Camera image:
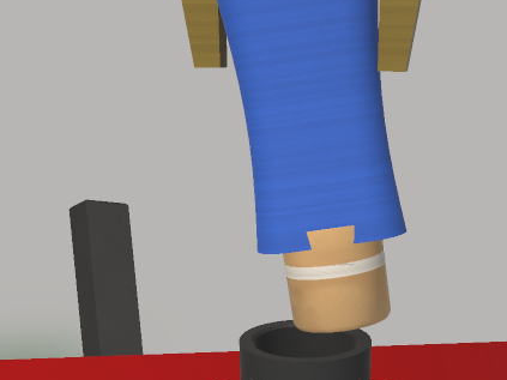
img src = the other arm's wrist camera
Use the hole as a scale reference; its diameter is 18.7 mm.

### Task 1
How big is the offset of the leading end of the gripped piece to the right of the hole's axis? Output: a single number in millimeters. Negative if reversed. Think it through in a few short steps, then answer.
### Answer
Tip at (342, 319), hole at (305, 339)
Gap along the axis ≈ 4.1 mm
Pushed straight in, it lands at (342, 341)
Its miss has a component of 36.7 px to the right
Scale that way ≈ 5.53 px/mm
Offset = 36.7 / 5.53 = 6.6 mm
So: 6.6
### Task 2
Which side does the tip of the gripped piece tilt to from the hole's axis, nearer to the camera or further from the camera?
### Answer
Nearer
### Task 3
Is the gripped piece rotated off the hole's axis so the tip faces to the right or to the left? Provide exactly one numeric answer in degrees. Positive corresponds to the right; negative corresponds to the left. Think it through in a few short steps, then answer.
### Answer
Tip at (342, 319)
50 mm back along its center line: (301, 20)
If it were straight, that would be at (347, 16)
The difference has a component of 46.1 px to the left
At about 6.27 px/mm, that's 46.1 / 6.27 = 7.4 mm
Its tail end leans asin(7.4 / 50) = 9° that way, so its tip points to the right
So: 9
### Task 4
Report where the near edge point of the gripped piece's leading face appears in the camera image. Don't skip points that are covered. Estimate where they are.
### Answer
(343, 331)
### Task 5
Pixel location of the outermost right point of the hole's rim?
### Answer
(357, 339)
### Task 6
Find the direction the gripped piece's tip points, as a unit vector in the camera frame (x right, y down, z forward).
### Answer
[0.13, 0.94, 0.31]
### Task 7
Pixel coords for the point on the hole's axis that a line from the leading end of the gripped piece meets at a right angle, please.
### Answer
(305, 317)
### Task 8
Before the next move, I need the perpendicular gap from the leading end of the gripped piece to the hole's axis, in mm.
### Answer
6.7
